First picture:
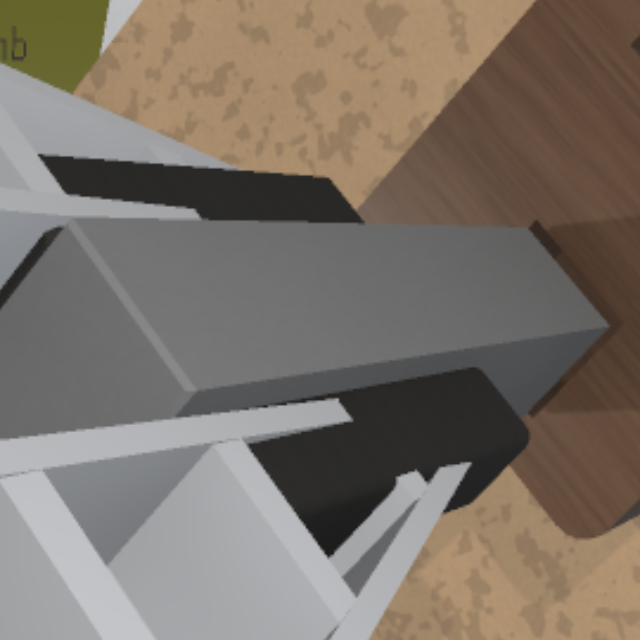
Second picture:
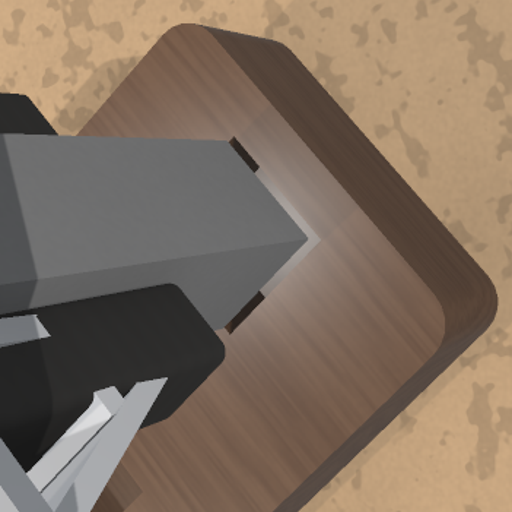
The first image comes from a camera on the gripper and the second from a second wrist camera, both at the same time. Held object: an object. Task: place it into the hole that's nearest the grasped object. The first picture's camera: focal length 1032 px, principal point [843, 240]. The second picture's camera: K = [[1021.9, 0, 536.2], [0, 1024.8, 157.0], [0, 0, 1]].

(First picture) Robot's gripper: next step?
It's lined up and straight, so slide it straight in.
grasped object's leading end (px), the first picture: [527, 321]
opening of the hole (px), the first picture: [534, 319]
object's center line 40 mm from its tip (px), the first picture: [198, 363]
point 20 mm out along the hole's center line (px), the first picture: [407, 334]
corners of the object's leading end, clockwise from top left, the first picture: [529, 227], [611, 326], [525, 416], [447, 317]
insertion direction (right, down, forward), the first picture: [0.29, 0.00, 0.96]
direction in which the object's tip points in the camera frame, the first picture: [0.28, 0.00, 0.96]
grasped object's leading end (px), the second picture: [226, 234]
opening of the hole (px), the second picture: [232, 235]
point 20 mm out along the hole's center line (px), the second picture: [106, 251]
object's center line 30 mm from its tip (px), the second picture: [11, 260]
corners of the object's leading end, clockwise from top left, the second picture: [228, 140], [310, 238], [224, 328], [147, 230]
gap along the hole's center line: 1.2 mm
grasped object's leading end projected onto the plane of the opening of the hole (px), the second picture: [232, 233]
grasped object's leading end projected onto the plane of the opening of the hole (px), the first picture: [533, 321]
